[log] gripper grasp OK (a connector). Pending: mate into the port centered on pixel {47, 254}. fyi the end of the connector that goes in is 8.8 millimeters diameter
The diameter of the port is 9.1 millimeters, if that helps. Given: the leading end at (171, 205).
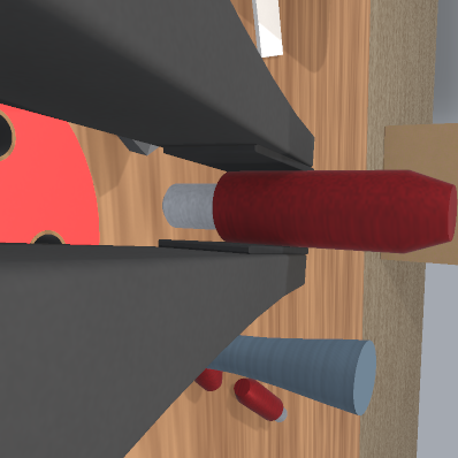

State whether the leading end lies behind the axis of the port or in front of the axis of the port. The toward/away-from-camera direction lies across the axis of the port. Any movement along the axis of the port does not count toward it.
behind
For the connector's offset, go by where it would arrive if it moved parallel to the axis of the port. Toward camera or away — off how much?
2.7 mm away from the camera.
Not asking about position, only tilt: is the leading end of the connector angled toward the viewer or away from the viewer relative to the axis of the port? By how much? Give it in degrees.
0.2 deg toward
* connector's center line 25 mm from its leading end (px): (284, 208)
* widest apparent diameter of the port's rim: 41 px
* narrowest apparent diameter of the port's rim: 33 px
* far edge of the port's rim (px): (64, 254)
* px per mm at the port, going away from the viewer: 3.7
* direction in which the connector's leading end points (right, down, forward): [-0.89, -0.07, 0.46]
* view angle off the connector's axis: 52.7 deg
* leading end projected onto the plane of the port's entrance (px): (60, 201)
